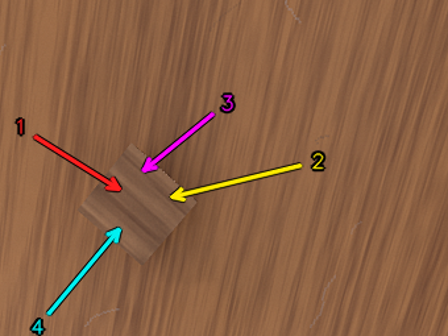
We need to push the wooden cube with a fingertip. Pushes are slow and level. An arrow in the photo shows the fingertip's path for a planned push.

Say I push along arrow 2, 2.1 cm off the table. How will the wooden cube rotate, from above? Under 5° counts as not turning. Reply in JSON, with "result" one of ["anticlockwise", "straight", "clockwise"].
{"result": "clockwise"}
